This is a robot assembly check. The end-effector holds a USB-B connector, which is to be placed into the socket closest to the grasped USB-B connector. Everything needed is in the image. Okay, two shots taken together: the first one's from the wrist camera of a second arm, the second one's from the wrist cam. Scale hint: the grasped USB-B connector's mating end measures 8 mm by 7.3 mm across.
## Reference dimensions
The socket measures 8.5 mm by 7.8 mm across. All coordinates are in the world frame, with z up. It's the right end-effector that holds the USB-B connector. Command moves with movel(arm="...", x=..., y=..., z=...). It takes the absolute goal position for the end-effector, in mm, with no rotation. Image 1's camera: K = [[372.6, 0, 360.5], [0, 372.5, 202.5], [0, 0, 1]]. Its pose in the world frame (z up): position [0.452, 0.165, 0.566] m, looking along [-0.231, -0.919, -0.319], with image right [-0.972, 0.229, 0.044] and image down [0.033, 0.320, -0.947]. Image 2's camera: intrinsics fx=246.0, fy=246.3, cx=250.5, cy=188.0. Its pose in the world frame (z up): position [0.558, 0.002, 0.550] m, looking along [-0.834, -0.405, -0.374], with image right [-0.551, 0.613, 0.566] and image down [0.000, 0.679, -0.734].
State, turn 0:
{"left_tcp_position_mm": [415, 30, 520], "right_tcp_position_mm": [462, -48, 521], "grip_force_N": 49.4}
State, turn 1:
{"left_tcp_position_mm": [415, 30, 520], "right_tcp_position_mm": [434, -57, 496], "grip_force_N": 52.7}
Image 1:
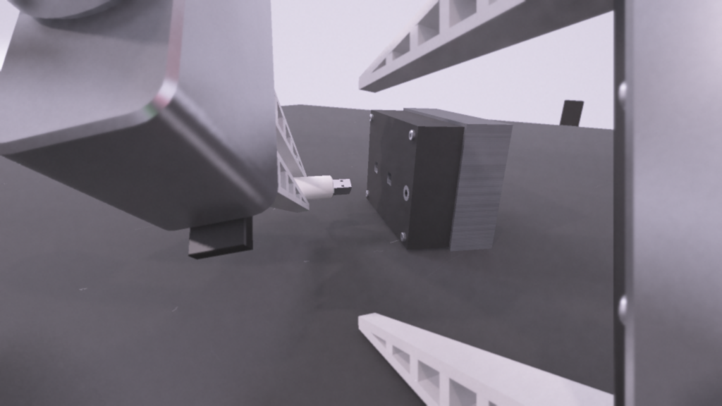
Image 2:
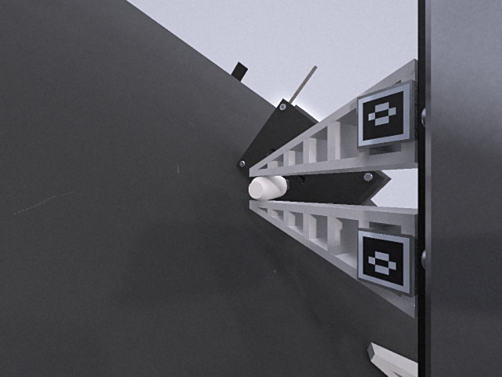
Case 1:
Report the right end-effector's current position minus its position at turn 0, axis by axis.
[-28, -9, -25]
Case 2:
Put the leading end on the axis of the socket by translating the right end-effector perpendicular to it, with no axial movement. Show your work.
Now at [434, -57, 496]
Move by [0, -3, 3]
x: 434 + 0 = 434
y: -57 - 3 = -60
z: 496 + 3 = 499
Answer: movel(arm="right", x=434, y=-60, z=499)
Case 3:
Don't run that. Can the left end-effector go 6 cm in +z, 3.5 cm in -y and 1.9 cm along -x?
movel(arm="left", x=396, y=-5, z=580)
